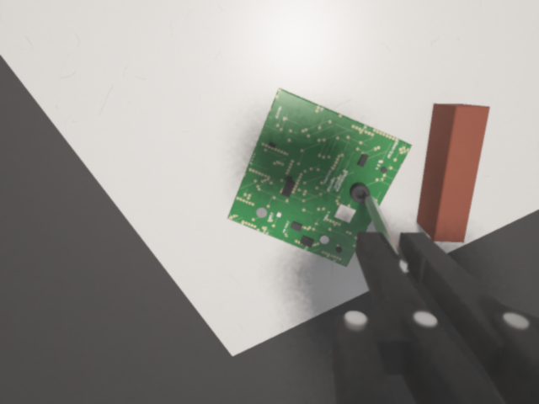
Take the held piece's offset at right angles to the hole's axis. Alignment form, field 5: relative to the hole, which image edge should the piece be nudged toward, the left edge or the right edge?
Left edge
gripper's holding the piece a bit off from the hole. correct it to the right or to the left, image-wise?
to the left
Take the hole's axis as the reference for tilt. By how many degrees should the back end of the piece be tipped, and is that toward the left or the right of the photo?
4°, toward the right.
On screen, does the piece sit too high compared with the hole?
No
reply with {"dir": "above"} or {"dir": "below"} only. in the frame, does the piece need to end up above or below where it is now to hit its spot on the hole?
{"dir": "above"}
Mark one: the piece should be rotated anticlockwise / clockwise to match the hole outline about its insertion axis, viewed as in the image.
clockwise
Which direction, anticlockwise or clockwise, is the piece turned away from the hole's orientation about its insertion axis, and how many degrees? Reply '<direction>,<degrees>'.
anticlockwise,22
